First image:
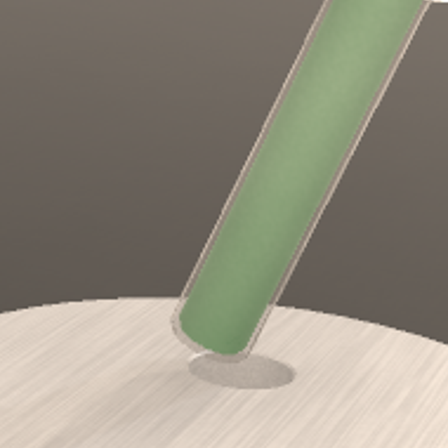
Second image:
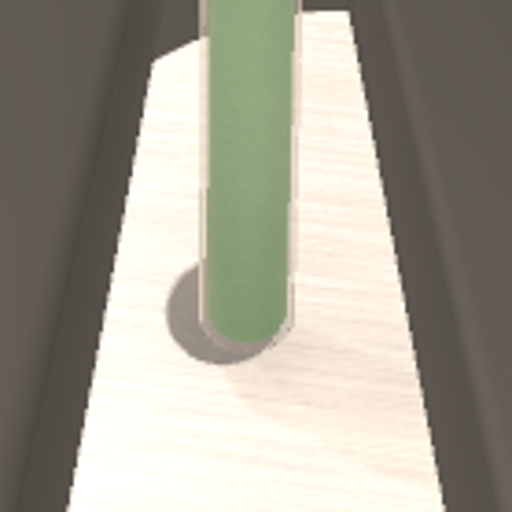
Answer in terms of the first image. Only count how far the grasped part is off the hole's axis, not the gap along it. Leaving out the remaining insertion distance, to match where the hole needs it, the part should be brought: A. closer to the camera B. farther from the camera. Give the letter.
B

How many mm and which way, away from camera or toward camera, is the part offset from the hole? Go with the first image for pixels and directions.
2 mm toward the camera.

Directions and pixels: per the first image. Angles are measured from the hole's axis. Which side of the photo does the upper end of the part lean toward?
The right.

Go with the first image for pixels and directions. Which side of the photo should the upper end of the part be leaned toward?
The left.

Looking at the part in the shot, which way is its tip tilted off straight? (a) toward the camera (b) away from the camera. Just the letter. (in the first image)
b

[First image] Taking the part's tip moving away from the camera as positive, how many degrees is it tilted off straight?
5°

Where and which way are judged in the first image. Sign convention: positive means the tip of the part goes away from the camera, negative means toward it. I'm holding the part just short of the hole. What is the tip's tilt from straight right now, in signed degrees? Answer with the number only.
5

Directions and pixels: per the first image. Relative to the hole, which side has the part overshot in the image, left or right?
Left

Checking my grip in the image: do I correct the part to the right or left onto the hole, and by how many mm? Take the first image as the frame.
Right, 5 mm
